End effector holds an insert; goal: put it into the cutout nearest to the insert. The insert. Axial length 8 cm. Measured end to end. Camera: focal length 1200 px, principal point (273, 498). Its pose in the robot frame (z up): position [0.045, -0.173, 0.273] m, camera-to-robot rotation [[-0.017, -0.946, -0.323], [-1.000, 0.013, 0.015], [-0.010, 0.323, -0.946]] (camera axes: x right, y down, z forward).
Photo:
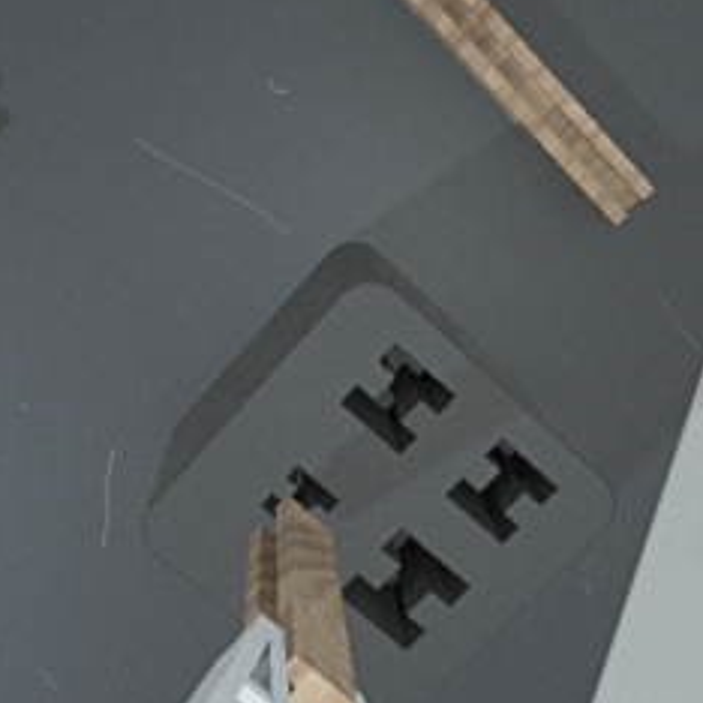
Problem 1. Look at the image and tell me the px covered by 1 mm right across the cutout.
4.7
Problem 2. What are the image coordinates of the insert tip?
(290, 533)
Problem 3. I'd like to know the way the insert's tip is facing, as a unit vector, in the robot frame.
[-0.05, 0.01, -1.00]
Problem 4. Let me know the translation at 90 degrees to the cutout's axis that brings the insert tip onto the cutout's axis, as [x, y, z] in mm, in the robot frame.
[2.5, -2.1, 0.0]
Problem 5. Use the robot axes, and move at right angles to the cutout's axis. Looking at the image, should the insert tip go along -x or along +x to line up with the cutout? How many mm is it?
+x, 2 mm
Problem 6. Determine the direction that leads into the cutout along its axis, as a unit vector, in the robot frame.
[0.00, 0.00, -1.00]
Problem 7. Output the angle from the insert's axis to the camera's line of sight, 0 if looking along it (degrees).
18°
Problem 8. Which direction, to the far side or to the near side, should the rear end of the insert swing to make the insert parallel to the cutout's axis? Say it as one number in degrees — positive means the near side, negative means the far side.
-3
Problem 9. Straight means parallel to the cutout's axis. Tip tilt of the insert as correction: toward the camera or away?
As correction, the tip should be tilted 3° toward the camera.
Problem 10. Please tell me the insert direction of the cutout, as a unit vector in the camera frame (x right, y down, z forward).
[0.01, -0.32, 0.95]
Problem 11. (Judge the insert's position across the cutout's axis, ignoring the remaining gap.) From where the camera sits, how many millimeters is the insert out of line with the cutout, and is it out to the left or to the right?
2 mm, to the left
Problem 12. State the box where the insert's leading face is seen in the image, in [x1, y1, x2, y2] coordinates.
[254, 496, 326, 571]
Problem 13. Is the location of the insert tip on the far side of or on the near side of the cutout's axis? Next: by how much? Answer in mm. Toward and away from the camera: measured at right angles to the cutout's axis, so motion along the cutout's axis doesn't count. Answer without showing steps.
Far side, 2 mm
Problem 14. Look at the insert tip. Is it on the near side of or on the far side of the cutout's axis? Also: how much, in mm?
Far side, 2 mm
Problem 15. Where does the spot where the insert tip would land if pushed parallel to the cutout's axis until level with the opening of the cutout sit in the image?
(290, 514)
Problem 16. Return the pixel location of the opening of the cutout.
(300, 503)
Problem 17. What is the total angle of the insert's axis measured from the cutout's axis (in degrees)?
3°
